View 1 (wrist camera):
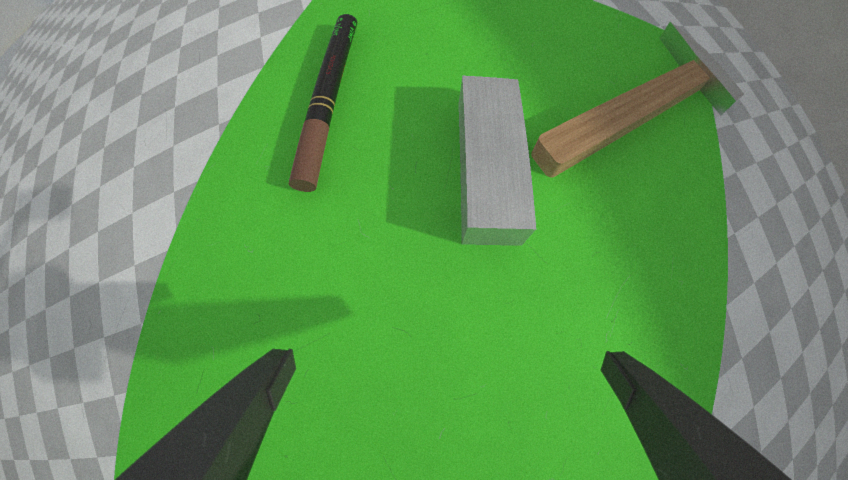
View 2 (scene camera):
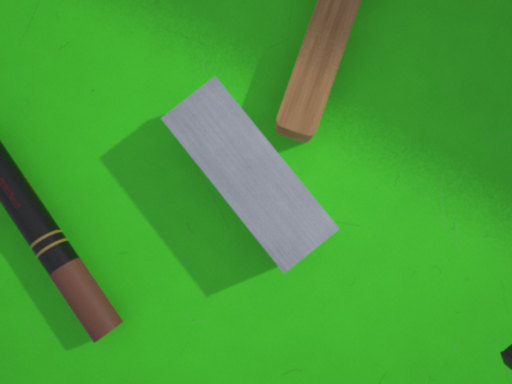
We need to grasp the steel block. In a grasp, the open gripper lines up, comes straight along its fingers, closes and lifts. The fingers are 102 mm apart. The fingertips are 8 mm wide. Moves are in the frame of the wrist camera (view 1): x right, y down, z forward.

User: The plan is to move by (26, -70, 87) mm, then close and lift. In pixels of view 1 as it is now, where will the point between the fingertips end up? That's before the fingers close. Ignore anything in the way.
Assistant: (488, 183)

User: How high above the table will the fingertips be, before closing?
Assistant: 7 mm

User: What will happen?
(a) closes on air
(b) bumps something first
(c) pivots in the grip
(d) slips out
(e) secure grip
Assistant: e
